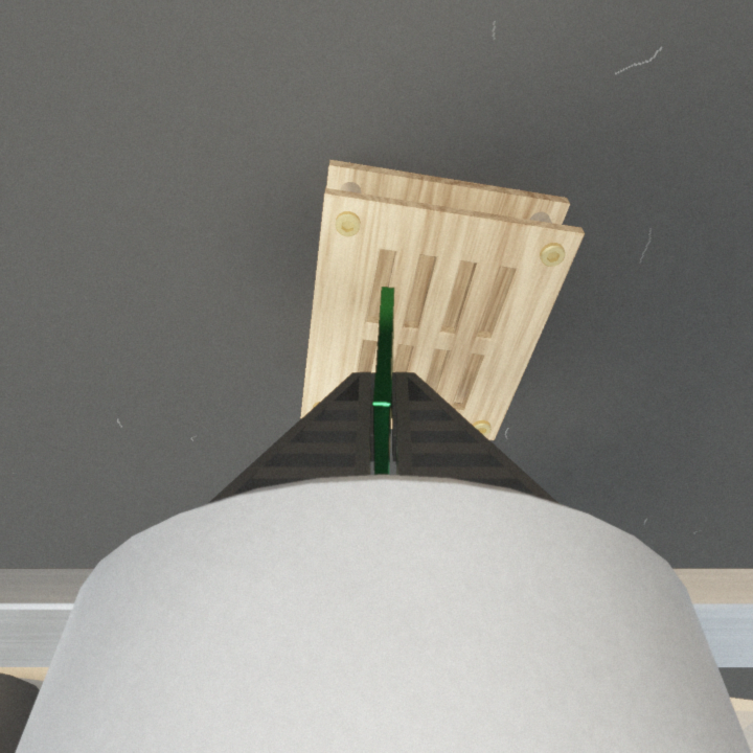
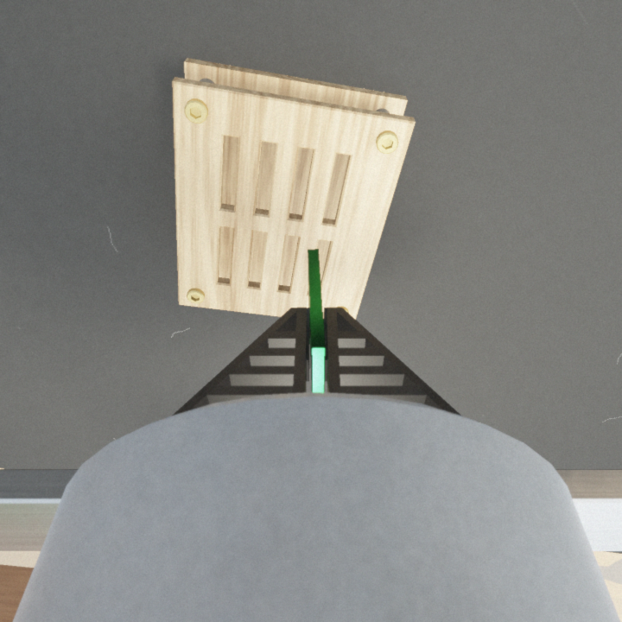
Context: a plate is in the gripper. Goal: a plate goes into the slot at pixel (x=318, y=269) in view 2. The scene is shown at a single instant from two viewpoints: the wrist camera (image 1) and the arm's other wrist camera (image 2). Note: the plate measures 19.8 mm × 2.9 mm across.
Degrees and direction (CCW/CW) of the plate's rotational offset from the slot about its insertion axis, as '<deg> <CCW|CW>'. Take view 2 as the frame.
9 CCW
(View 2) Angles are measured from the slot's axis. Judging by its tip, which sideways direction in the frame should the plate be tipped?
Right
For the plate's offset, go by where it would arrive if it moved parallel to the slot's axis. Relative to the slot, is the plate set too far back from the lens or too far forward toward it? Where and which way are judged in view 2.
Too far forward toward the lens, 4 mm.
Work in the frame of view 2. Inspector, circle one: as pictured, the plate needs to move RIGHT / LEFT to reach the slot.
Right
